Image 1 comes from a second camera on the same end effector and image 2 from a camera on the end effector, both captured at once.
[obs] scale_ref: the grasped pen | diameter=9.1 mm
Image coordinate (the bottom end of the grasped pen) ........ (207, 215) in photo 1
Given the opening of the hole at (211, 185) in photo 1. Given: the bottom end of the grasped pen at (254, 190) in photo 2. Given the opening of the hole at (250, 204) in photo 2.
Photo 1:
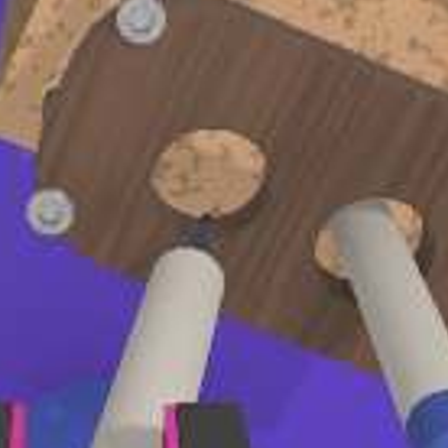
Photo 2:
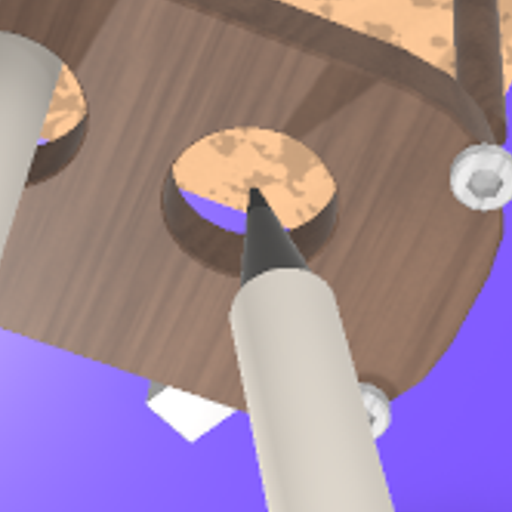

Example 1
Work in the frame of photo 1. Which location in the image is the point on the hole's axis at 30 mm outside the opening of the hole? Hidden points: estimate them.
(230, 286)
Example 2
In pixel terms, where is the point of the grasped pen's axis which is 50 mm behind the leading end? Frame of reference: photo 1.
(149, 409)
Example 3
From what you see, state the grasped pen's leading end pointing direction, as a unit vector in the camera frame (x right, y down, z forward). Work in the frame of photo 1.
[0.19, -0.29, 0.94]
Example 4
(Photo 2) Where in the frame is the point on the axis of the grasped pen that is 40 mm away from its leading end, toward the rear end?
(319, 461)
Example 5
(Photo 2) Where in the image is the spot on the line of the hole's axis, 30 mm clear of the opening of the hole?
(224, 398)
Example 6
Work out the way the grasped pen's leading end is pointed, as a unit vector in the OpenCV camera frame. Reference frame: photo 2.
[-0.19, -0.49, 0.85]
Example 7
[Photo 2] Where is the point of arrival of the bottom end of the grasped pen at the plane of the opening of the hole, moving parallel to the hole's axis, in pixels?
(256, 175)
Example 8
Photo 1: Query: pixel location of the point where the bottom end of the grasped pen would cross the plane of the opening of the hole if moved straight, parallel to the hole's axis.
(205, 207)
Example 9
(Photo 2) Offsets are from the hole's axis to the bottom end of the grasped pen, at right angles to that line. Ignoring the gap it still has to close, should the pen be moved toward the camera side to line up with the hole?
No
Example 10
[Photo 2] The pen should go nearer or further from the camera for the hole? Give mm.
Further, 3.4 mm.
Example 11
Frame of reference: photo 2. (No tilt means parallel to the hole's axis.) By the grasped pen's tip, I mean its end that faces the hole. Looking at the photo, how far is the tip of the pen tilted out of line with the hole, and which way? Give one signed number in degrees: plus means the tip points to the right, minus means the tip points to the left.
-11°
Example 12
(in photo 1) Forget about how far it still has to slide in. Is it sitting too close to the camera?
No
